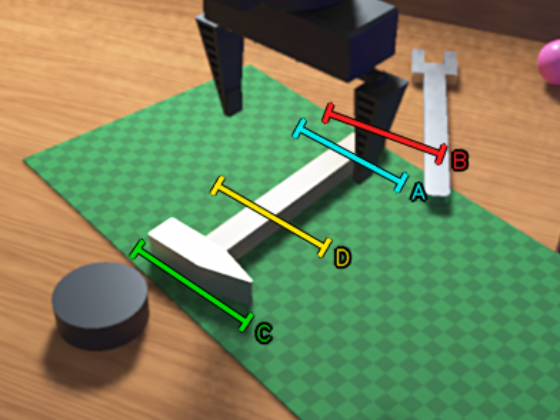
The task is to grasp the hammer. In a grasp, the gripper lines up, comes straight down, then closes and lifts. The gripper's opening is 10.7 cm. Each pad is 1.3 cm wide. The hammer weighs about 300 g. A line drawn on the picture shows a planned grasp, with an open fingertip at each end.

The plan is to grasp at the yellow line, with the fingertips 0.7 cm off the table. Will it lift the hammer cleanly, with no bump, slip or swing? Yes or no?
Yes
